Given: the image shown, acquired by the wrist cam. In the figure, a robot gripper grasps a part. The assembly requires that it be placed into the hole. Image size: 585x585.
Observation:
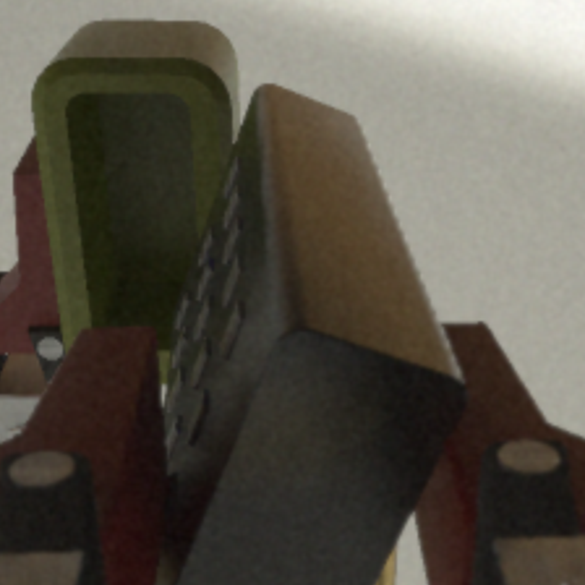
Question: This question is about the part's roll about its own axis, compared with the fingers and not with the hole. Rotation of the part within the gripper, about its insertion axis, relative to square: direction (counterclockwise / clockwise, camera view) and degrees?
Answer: clockwise, 22°
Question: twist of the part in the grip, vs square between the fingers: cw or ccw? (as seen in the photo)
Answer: cw
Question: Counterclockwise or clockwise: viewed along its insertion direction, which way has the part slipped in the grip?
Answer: It has slipped clockwise in the grip.
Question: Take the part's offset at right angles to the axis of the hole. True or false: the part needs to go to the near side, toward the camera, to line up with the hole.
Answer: False
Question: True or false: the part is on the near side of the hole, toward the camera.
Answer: True
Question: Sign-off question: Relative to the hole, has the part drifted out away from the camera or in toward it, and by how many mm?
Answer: In toward the camera, 6 mm
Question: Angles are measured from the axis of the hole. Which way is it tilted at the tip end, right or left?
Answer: left
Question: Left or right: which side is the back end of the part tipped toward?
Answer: Right
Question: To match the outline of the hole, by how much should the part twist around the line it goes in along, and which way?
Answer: Anticlockwise, 22°.
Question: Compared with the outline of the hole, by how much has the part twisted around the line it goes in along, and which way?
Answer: Clockwise, 22°.
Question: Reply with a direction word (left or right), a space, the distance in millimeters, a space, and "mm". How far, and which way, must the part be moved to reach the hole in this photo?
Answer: left 19 mm
